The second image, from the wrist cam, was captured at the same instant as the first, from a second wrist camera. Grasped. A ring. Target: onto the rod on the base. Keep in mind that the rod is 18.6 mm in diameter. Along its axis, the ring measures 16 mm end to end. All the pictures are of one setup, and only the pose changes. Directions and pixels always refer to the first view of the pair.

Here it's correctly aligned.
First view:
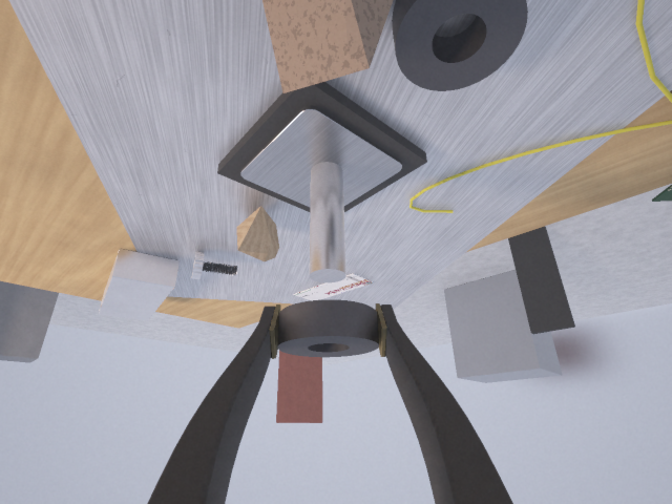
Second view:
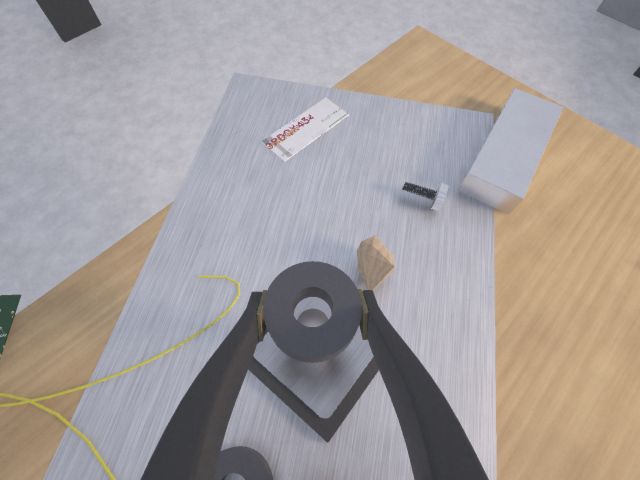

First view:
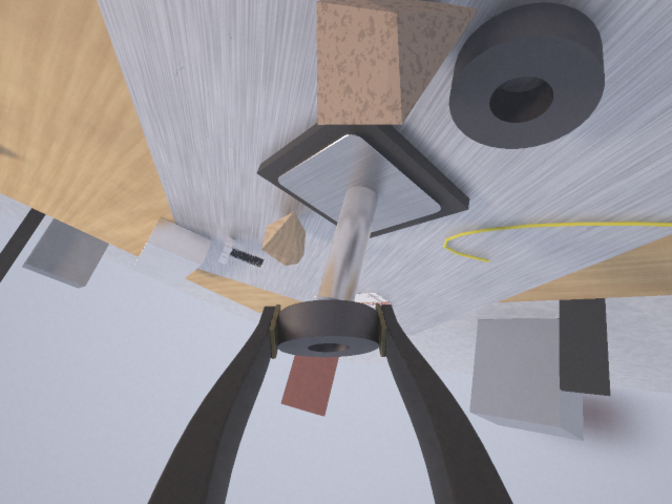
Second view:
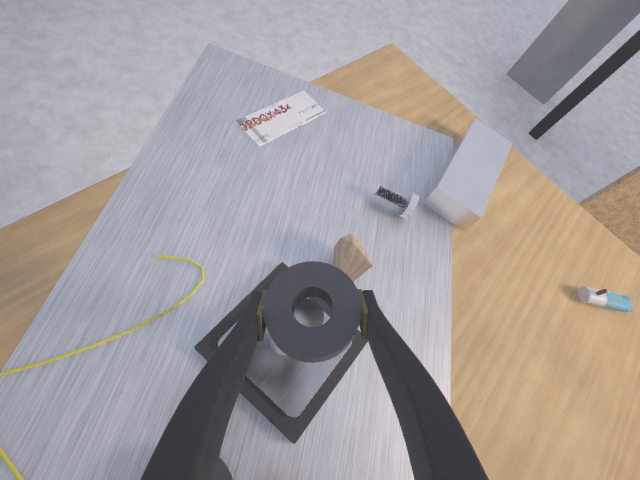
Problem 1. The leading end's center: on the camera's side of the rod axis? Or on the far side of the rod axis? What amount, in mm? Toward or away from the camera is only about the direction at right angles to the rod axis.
2 mm to the camera's side
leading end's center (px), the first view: [328, 315]
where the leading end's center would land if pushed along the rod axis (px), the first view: [331, 302]
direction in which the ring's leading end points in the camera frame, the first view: [-0.02, -0.90, 0.43]

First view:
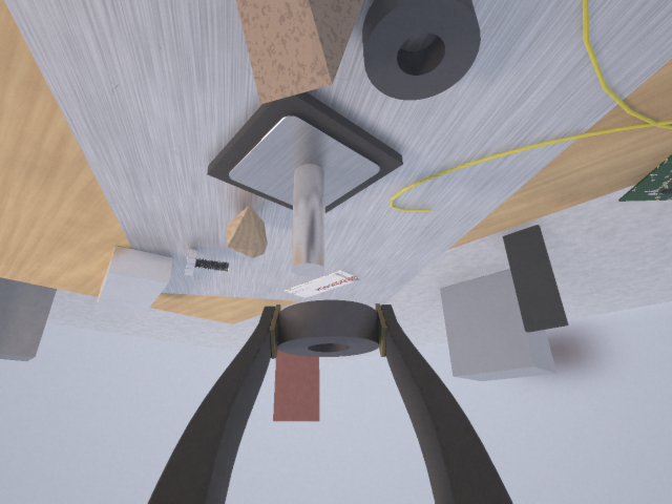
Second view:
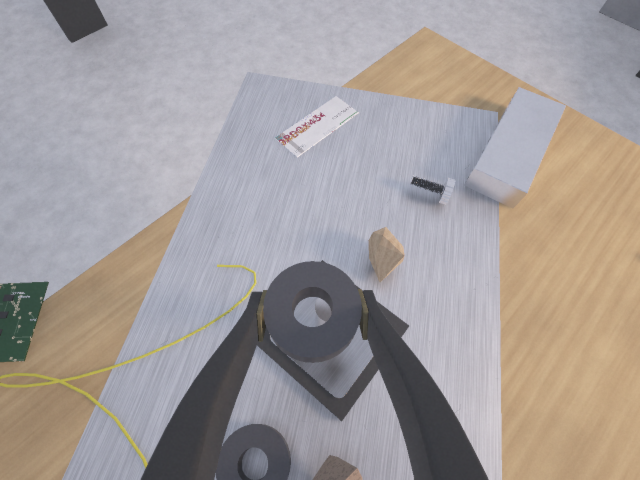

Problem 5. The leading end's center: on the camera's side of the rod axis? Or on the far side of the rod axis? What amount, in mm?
13 mm to the camera's side
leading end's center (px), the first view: [328, 315]
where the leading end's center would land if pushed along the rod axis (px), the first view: [327, 260]
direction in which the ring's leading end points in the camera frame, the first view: [-0.02, -0.90, 0.43]

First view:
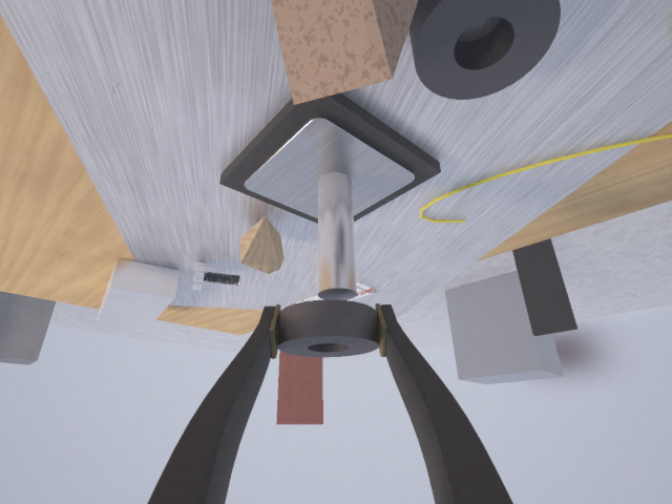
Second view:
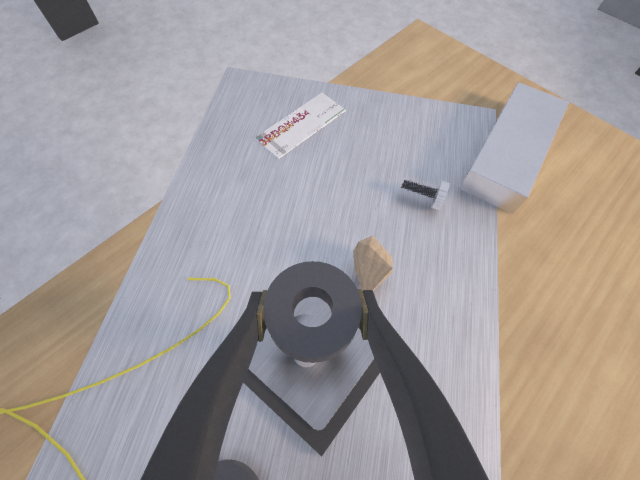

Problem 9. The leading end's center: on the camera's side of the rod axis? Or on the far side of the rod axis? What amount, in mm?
7 mm to the far side
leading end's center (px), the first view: [328, 315]
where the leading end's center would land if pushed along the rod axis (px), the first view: [328, 299]
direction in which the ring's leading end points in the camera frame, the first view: [-0.02, -0.90, 0.43]

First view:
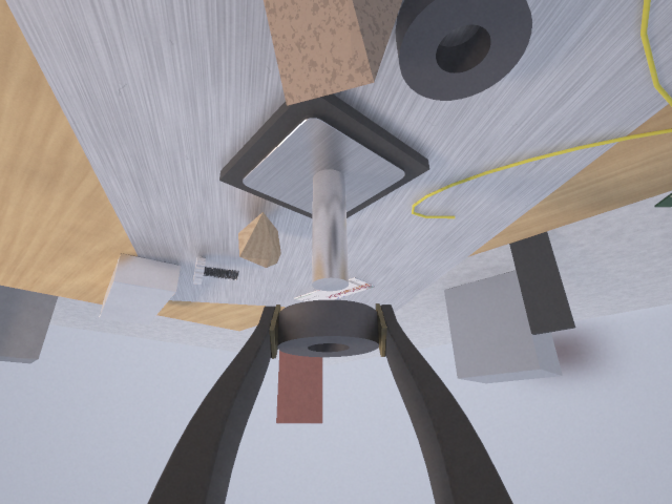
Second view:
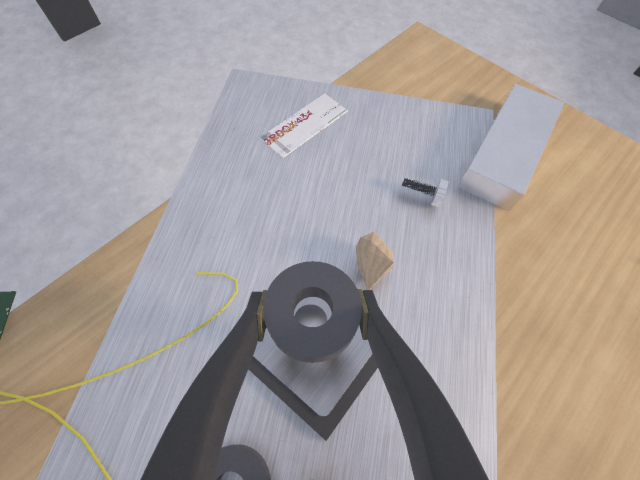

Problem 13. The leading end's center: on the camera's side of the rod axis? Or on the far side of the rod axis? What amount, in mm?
1 mm to the camera's side
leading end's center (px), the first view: [328, 315]
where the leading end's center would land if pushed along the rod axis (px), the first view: [327, 283]
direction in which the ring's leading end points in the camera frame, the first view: [-0.02, -0.90, 0.43]
